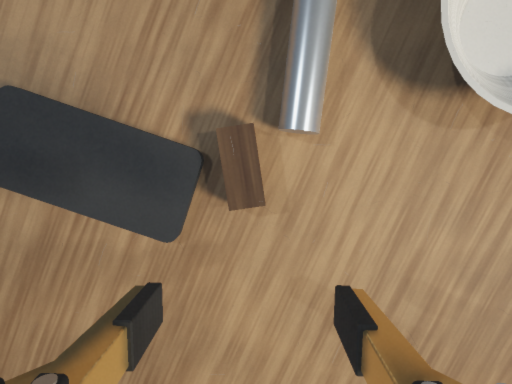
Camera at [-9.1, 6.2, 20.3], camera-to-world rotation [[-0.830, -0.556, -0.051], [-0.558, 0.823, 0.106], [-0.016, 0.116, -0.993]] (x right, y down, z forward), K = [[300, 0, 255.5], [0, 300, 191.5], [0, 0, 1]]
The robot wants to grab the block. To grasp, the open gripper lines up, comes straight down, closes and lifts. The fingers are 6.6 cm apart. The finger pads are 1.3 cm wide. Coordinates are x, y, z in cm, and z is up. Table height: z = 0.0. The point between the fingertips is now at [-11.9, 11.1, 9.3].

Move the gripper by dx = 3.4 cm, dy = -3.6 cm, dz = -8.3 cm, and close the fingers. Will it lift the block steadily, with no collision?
Yes.

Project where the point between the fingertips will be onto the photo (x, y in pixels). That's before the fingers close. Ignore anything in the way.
[241, 168]

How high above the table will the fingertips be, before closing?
1.0 cm

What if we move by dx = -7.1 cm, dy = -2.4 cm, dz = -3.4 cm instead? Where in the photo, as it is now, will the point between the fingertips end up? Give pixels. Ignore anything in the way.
[395, 308]

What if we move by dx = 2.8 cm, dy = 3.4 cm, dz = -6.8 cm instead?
[184, 269]
